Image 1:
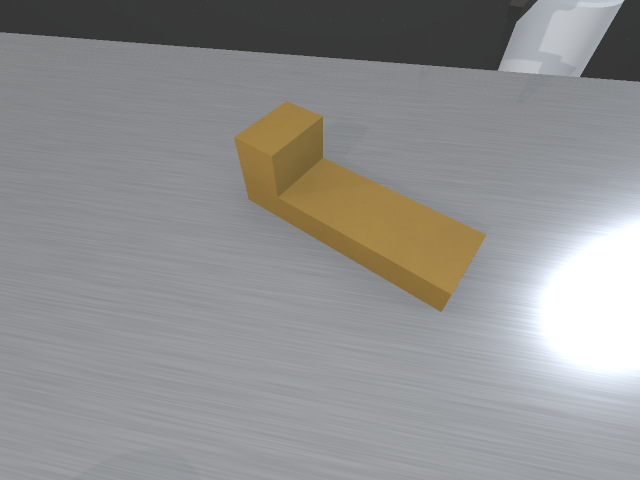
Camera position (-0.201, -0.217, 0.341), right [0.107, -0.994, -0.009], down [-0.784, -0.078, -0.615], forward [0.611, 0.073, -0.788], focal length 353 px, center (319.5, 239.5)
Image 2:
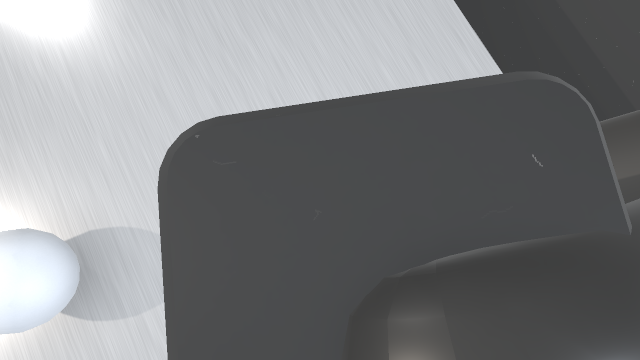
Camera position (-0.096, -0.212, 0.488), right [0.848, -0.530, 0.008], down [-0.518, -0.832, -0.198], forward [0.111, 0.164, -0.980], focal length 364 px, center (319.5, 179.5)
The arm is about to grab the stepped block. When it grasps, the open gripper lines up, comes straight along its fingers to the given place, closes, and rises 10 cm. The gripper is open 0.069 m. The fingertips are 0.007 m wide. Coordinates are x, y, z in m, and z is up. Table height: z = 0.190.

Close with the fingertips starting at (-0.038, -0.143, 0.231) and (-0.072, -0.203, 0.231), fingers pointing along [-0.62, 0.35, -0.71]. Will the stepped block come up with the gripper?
Yes
